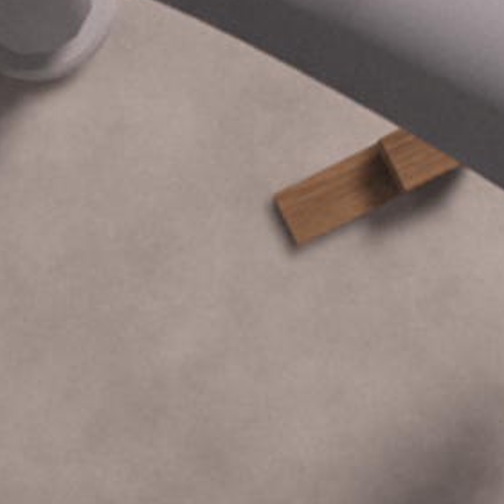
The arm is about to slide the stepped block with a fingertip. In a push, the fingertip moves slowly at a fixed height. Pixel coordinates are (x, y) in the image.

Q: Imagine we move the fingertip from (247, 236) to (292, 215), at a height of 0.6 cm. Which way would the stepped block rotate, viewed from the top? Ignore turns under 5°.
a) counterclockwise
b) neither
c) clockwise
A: b
